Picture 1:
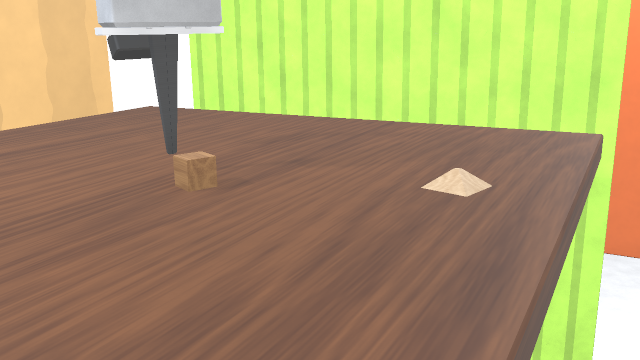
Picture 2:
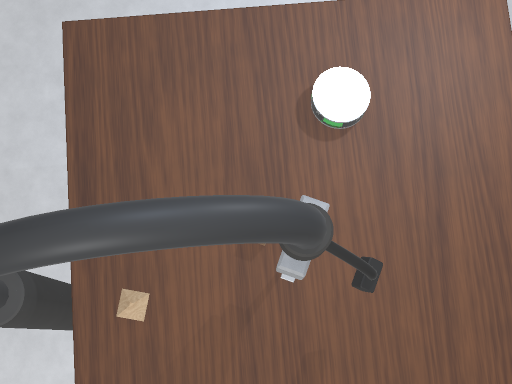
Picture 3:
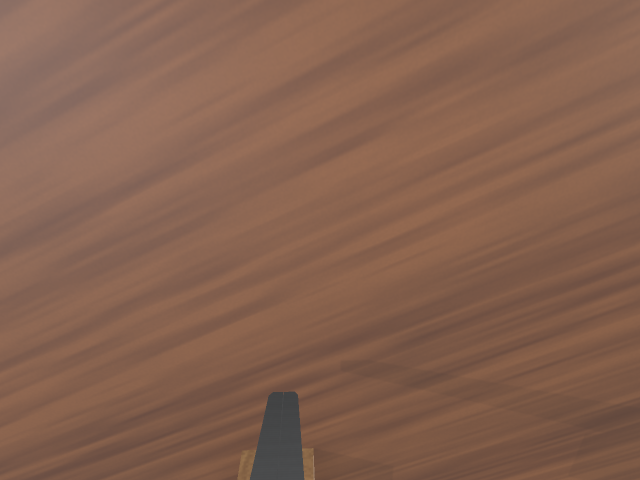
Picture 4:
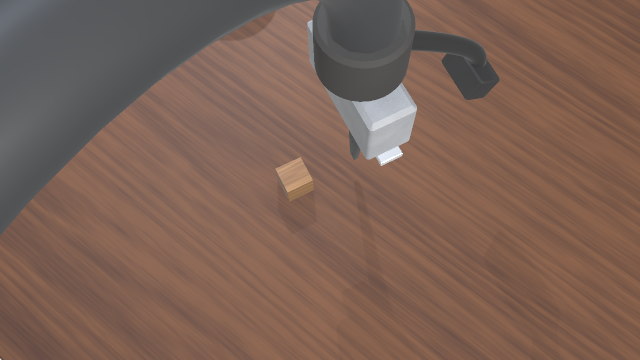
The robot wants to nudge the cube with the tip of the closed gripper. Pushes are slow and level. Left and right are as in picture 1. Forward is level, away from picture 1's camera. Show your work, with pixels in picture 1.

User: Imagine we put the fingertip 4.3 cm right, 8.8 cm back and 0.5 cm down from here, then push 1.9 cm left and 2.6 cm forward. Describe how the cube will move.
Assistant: Center of mass: (195, 170)
Path: (201, 184) to (183, 176)
Looking along the push, its line passes 1.3 cm left of the center of mass.
Pushing on the left turns it clockwise.
Answer: It slides, and turns clockwise by about 15° (seen from above).
